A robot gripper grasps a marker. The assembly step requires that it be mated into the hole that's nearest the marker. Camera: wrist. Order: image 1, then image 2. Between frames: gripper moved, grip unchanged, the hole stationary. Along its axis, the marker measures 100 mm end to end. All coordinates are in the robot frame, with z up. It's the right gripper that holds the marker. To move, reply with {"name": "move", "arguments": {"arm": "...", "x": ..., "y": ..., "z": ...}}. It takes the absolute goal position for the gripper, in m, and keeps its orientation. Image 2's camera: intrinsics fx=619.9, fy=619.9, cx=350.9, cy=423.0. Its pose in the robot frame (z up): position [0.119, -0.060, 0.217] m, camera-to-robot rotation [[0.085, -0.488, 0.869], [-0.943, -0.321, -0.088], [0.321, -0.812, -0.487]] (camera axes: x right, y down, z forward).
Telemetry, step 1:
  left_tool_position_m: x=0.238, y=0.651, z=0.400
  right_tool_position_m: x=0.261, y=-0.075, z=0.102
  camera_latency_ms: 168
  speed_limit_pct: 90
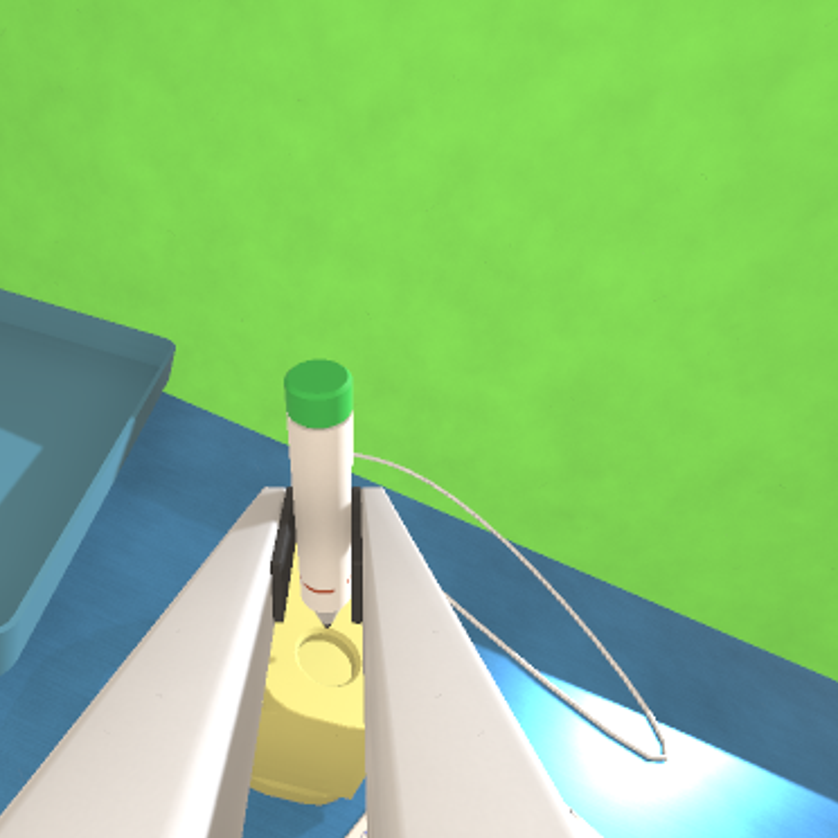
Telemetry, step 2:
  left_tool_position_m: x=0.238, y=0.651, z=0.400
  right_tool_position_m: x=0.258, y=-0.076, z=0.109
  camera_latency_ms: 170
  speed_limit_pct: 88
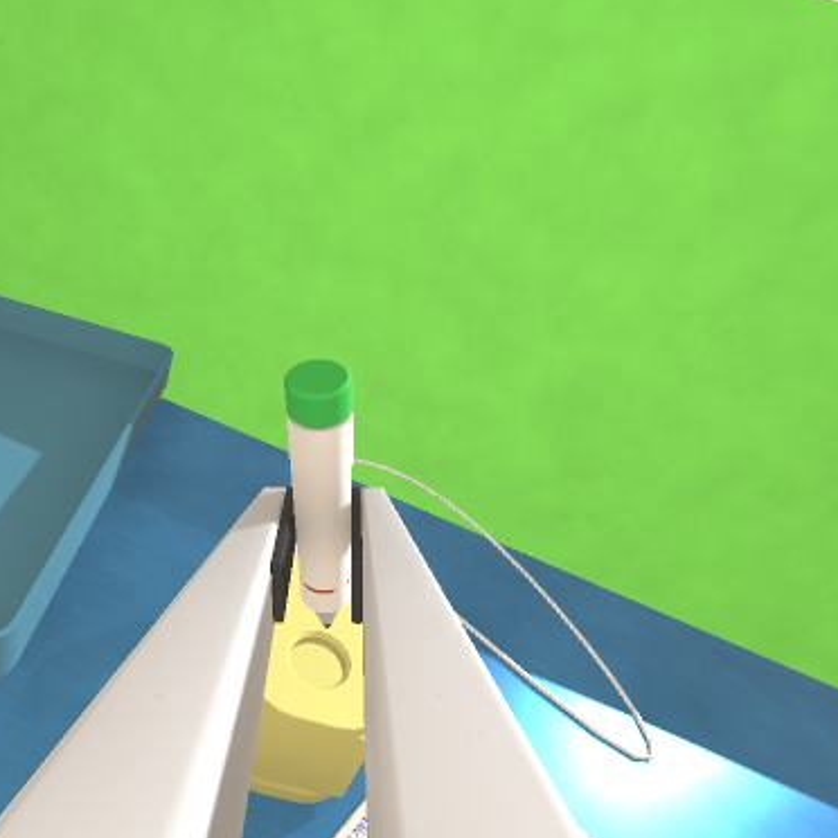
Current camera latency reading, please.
170 ms
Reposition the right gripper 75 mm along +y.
{"name": "move", "arguments": {"arm": "right", "x": 0.258, "y": -0.001, "z": 0.109}}
